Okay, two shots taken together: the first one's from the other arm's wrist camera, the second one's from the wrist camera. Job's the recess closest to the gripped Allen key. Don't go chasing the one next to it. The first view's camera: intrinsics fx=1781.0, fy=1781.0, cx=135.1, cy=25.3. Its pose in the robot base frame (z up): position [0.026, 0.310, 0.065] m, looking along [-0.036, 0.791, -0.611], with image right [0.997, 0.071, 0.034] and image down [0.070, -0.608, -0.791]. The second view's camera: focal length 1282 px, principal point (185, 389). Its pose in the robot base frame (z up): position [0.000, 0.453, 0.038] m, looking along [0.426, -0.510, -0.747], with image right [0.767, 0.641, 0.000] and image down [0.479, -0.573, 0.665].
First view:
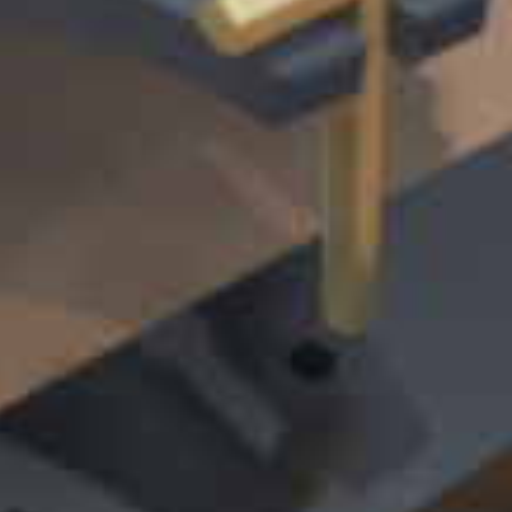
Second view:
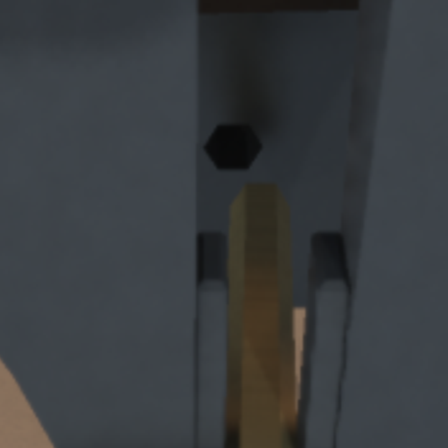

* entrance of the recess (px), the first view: (311, 361)
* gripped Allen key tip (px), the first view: (348, 317)
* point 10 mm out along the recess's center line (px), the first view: (323, 279)
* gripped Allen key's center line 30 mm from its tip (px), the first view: (354, 26)
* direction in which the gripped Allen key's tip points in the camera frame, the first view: [0.05, 0.81, 0.58]
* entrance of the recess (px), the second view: (233, 147)
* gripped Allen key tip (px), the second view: (260, 204)
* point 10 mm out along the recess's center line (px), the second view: (236, 218)
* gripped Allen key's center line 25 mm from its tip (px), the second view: (259, 402)
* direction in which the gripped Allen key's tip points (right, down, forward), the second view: [0.05, -0.60, 0.80]
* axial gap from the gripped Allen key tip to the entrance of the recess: 6 mm
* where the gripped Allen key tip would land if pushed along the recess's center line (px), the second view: (257, 164)
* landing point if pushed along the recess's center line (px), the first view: (341, 363)
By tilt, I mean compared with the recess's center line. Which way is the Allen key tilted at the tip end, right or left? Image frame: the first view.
Right
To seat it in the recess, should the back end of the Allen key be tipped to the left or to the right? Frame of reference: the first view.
right
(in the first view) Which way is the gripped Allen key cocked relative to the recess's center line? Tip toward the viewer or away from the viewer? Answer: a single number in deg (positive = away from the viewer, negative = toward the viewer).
-1
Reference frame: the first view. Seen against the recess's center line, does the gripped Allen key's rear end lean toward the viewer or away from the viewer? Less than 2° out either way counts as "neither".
neither
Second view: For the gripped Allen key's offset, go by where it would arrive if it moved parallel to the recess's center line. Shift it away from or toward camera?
Toward
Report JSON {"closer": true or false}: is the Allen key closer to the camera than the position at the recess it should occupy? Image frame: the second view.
{"closer": false}
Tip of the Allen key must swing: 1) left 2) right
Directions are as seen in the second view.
1
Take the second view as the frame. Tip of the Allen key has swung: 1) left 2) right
2
